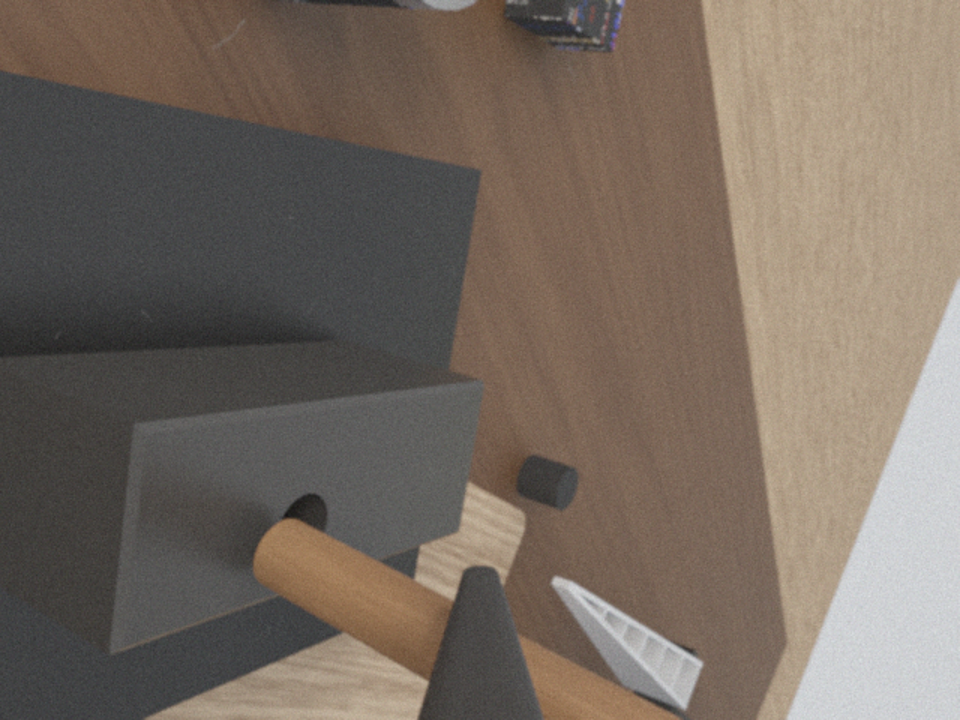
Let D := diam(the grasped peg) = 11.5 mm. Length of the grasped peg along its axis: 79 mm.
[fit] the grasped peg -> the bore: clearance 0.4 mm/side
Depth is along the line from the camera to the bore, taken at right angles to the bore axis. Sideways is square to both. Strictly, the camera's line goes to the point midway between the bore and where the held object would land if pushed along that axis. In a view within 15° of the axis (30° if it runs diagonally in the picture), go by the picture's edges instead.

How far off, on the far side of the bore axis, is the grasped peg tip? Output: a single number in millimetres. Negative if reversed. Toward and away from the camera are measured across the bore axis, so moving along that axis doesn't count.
-7
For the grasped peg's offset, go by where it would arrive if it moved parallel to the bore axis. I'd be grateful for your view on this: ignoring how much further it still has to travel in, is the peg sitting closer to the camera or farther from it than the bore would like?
closer
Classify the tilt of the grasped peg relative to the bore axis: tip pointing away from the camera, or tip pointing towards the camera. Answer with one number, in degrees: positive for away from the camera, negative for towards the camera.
0
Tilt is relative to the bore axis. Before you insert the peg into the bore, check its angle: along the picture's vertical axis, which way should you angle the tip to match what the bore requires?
Down
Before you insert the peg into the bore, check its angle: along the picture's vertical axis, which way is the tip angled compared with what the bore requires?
Up
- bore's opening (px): (302, 528)
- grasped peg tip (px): (281, 552)
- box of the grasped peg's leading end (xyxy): [253, 518, 307, 585]
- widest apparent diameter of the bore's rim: 74 px
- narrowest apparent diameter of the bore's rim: 45 px
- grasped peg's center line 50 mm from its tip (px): (540, 695)
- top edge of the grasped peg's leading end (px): (298, 520)
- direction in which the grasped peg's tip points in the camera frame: [-0.80, -0.28, 0.53]
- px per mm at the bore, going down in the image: 6.0
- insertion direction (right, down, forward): [-0.82, -0.23, 0.52]
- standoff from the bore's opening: 4 mm
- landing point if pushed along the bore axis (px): (264, 544)
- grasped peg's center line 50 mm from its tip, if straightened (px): (547, 677)
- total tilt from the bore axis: 3°
